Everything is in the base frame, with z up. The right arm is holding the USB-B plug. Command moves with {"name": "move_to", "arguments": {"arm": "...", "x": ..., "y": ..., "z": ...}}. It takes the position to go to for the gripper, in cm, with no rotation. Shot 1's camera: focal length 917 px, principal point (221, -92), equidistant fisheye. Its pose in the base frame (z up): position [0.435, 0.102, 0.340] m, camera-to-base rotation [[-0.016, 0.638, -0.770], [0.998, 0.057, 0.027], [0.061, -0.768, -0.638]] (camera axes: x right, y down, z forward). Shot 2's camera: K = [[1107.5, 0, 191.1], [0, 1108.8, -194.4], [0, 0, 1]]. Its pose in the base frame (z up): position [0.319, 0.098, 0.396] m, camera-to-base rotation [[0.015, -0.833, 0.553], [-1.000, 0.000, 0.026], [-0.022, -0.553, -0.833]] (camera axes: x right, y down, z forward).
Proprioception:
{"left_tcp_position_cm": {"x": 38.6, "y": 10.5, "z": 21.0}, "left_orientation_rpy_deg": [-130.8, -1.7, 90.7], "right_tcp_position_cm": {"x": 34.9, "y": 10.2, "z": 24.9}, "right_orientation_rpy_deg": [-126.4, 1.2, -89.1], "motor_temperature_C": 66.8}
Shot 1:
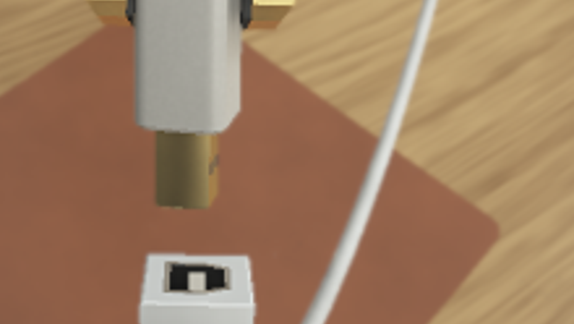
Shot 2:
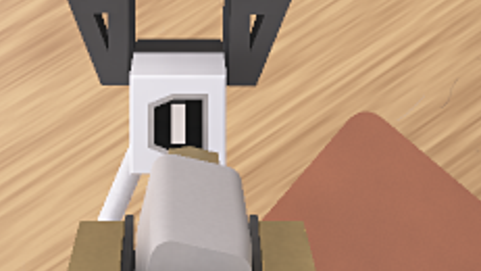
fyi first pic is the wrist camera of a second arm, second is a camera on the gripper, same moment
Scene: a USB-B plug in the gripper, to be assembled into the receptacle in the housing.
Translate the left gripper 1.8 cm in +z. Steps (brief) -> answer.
Now at {"x": 38.6, "y": 10.5, "z": 21.0}
Move by {"x": 0.0, "y": 0.0, "z": 1.8}
x: 38.6 + 0.0 = 38.6
y: 10.5 + 0.0 = 10.5
z: 21.0 + 1.8 = 22.8
So: {"name": "move_to", "arguments": {"arm": "left", "x": 38.6, "y": 10.5, "z": 22.8}}

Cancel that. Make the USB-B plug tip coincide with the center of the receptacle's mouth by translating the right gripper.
{"name": "move_to", "arguments": {"arm": "right", "x": 35.8, "y": 10.4, "z": 24.2}}
